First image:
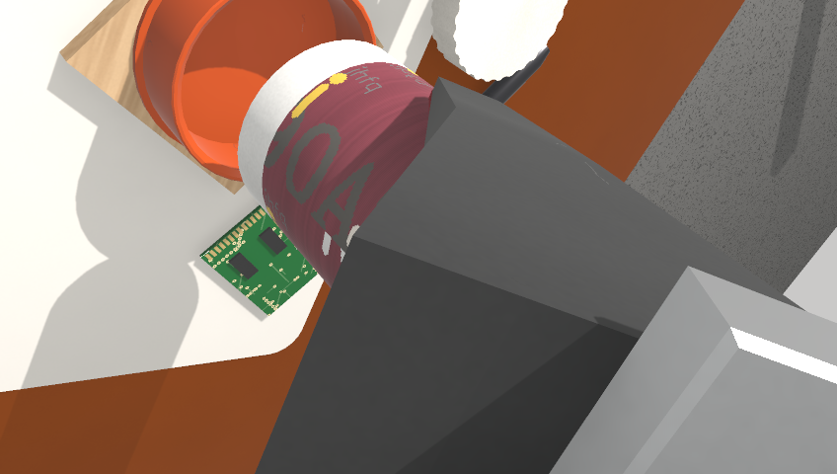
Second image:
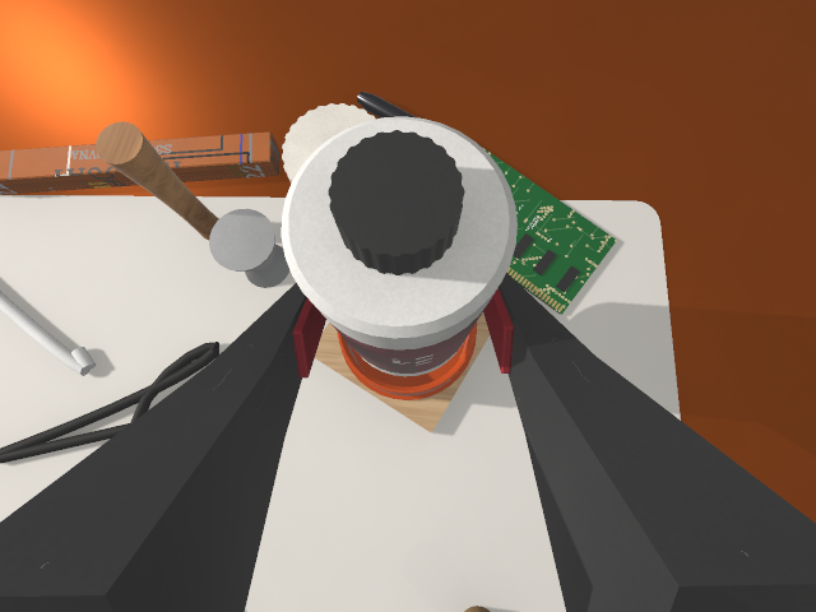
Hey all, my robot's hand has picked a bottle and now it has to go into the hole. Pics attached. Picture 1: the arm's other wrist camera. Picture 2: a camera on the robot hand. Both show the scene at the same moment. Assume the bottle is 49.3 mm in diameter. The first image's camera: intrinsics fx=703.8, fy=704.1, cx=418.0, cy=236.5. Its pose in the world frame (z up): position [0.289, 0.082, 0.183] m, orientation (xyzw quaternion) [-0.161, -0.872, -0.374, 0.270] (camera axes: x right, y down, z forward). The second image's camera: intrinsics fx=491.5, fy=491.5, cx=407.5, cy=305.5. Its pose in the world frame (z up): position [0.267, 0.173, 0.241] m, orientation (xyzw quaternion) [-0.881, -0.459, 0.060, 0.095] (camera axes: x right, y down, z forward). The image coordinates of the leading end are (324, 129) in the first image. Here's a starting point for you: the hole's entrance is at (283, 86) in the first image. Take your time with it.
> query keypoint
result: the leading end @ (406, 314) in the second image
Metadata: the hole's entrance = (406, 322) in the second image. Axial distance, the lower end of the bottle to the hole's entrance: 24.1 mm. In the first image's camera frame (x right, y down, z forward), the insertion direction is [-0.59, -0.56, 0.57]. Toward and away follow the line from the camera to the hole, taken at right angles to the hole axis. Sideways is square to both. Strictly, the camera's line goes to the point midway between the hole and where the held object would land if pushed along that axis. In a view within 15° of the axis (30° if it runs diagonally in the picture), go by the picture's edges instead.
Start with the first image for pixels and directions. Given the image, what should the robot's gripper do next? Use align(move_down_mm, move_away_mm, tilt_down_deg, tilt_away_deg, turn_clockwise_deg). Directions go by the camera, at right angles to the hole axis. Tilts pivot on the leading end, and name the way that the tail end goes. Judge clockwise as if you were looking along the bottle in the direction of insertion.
align(-1.1, 0.8, 0, 0, 0)
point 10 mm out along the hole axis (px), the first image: (301, 102)
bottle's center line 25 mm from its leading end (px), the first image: (379, 180)
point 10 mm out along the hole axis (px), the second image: (406, 318)
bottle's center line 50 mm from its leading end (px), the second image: (403, 279)
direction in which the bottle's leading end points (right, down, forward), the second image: [0.02, 0.22, 0.97]
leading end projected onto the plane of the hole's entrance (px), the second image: (408, 325)
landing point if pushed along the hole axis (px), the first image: (279, 87)
